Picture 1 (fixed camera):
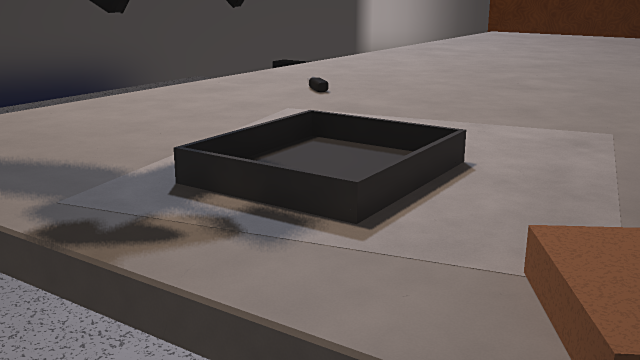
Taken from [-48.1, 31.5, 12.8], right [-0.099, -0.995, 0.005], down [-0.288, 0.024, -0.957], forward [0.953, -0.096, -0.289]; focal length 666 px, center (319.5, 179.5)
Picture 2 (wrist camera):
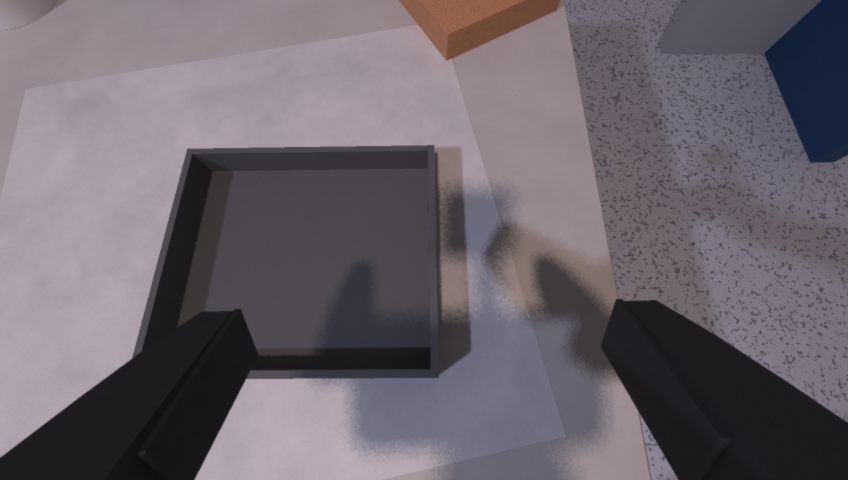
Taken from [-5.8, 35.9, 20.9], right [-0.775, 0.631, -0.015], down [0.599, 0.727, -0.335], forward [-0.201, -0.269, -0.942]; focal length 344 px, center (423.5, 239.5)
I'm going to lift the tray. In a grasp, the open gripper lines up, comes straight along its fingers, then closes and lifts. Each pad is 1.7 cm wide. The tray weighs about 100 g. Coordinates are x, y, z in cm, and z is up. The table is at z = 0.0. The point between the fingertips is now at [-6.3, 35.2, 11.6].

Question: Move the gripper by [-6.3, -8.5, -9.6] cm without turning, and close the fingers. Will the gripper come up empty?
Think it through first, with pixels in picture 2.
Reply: Open fingertips: [346, 171] and [495, 167]
Their height above the table: 2.0 cm
Way in: clear.
The fingers overlap it by 1.5 cm from their tips.
Width at the pads: 0.4 cm
Once gripped, the pads press on it head-on.
Weight: about 100 g
Center of mass: [307, 258]
The pads can hold that.
Answer: No

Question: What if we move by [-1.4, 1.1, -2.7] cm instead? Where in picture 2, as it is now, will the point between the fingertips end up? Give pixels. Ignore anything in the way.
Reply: [480, 333]

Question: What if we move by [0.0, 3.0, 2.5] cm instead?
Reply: [539, 453]

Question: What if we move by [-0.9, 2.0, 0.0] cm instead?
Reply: [507, 368]

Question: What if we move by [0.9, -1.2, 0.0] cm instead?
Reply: [373, 312]

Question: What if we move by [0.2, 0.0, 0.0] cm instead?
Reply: [421, 333]

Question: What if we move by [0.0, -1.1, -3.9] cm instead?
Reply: [409, 313]
